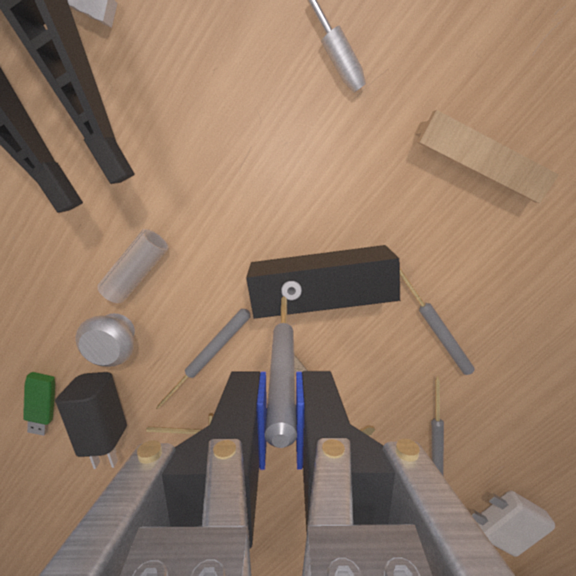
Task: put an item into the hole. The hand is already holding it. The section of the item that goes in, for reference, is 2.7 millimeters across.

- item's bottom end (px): (284, 296)
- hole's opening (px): (291, 291)
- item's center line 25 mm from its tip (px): (283, 316)
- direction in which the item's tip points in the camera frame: [-0.01, -0.36, 0.93]
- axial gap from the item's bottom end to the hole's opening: 7.2 mm
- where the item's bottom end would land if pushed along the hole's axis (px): (284, 291)
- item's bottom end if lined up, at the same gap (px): (291, 295)
